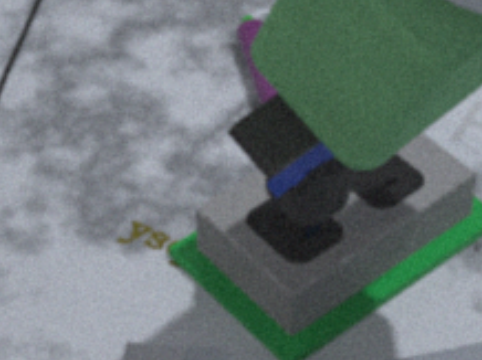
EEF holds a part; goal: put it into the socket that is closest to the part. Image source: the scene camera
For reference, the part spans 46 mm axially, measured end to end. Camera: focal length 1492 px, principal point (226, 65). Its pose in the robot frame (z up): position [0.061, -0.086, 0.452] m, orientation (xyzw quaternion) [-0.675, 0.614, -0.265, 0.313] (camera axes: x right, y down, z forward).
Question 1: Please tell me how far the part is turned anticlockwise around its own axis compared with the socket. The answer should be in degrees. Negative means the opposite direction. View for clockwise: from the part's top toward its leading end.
0

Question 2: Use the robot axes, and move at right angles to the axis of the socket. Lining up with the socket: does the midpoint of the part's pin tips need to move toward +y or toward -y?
+y

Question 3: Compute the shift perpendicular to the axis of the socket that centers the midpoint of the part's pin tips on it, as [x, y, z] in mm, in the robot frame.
[0.1, 2.0, 0.0]

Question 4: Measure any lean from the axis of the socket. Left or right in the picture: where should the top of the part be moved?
Left

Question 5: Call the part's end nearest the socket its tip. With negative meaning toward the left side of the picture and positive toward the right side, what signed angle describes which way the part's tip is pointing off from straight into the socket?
-7°

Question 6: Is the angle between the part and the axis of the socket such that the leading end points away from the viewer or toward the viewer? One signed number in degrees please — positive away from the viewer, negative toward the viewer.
7

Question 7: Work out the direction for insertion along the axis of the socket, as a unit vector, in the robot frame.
[0.00, 0.00, -1.00]

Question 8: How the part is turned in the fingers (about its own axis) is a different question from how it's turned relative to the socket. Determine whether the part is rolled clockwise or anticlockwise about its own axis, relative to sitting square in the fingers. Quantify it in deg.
5° clockwise

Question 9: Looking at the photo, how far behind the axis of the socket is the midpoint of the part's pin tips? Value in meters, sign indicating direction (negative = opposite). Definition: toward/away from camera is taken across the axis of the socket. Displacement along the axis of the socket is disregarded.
-0.0002

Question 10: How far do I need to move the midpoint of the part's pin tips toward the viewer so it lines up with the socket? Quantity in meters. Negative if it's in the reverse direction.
-0.0002

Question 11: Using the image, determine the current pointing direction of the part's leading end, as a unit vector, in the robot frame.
[0.11, 0.13, -0.99]

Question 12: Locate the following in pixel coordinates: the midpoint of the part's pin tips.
(300, 220)

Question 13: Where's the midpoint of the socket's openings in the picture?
(294, 225)

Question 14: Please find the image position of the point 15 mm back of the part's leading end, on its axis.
(305, 195)

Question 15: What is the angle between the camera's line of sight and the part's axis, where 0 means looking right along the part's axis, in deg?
36

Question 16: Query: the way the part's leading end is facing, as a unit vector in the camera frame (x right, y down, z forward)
[-0.09, 0.65, 0.75]

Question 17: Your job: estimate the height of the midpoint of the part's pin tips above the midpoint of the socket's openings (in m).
0.0027

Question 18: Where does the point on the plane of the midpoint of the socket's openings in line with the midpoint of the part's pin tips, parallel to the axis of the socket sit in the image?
(300, 226)

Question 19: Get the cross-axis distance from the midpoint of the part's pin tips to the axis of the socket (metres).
0.0020
